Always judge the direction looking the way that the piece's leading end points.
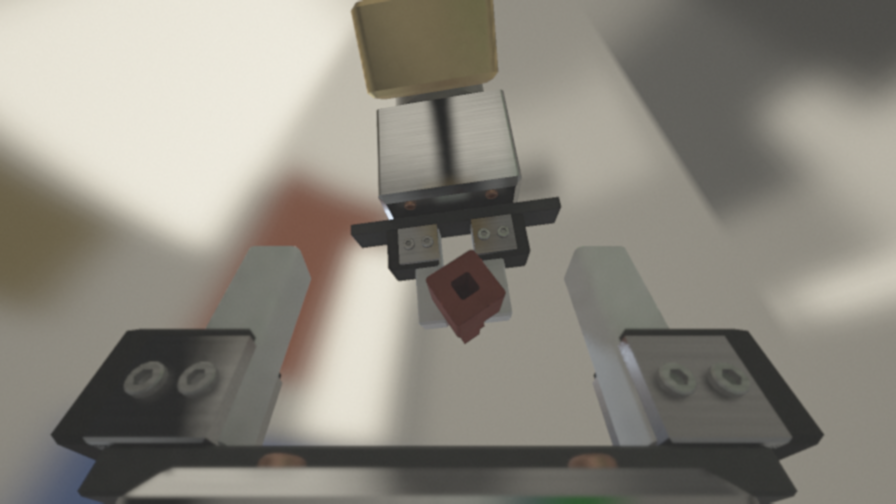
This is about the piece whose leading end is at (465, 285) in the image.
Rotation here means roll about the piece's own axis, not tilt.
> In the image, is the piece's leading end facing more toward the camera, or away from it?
Toward

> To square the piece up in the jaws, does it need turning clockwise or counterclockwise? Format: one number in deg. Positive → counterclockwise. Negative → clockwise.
28
